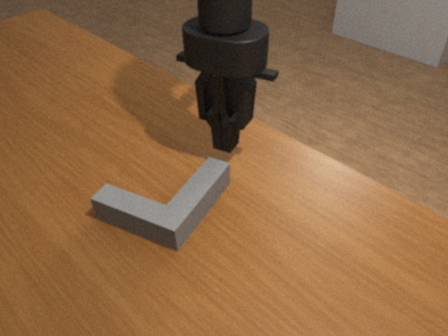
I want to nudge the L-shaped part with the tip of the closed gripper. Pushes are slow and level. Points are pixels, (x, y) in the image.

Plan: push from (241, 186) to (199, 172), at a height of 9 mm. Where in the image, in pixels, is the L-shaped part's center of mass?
(169, 205)

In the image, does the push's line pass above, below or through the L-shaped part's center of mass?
Above it

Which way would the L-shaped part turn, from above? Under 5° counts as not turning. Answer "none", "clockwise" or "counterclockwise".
counterclockwise
